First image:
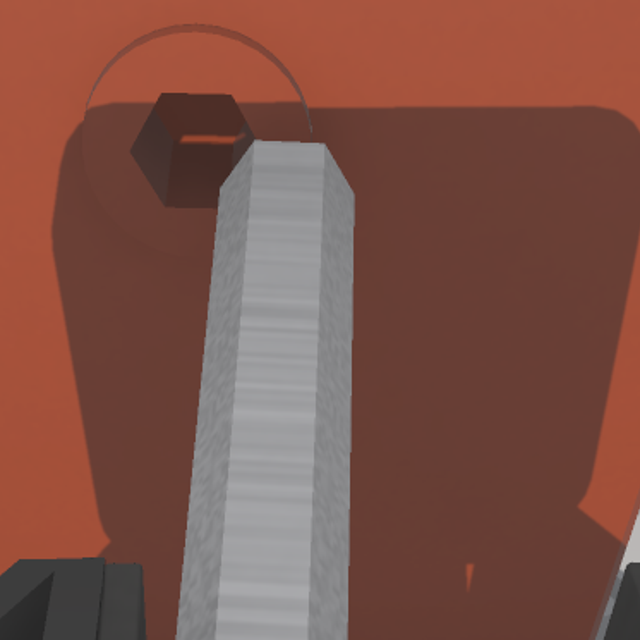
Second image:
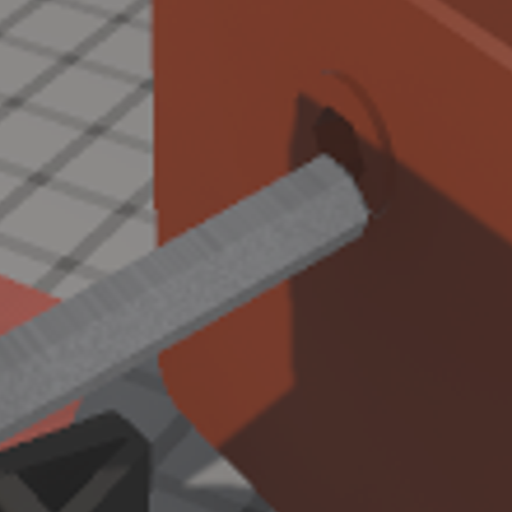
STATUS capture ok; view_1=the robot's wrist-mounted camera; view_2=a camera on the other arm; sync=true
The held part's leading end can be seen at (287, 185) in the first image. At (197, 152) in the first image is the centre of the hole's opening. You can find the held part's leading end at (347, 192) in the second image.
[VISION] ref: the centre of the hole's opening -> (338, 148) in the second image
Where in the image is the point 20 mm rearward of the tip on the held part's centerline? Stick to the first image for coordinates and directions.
(273, 427)
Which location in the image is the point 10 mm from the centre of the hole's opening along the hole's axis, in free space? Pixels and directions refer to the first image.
(190, 226)
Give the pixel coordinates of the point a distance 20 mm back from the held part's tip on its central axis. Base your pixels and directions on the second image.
(170, 293)
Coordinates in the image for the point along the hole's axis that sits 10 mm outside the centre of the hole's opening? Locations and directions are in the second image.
(253, 178)
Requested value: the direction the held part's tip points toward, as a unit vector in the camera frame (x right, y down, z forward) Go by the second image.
[0.82, -0.44, 0.37]
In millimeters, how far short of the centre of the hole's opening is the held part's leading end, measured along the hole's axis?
3.2 mm
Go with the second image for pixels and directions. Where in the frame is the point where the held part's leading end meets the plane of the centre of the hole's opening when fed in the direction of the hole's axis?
(374, 182)
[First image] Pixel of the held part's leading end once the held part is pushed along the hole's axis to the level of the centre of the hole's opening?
(286, 163)
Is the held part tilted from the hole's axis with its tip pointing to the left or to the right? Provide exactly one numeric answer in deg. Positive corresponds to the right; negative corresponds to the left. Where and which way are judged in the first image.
+2
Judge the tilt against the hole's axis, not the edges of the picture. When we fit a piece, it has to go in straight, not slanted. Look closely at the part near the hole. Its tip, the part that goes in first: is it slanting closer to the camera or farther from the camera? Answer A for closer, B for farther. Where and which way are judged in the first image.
A
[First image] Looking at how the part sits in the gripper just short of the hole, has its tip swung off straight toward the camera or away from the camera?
Its tip has swung 14° toward the camera.
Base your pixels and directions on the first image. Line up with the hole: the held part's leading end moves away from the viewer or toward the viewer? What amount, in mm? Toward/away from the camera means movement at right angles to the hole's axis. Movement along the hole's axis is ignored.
Toward, 0.5 mm
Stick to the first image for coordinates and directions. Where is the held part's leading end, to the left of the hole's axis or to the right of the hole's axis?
Right
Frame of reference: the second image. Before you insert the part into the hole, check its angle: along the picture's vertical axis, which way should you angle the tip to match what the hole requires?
Down
